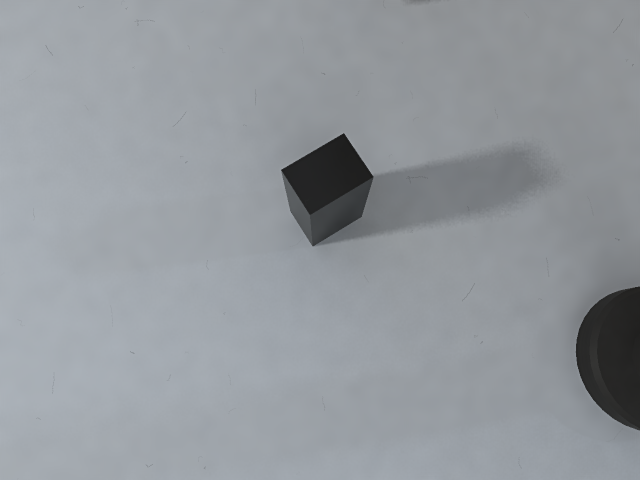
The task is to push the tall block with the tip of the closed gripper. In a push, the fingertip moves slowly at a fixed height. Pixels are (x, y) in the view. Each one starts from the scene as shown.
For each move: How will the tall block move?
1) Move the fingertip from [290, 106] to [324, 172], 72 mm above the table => It starts to tip over.
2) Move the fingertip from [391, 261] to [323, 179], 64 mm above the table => It starts to tip over.
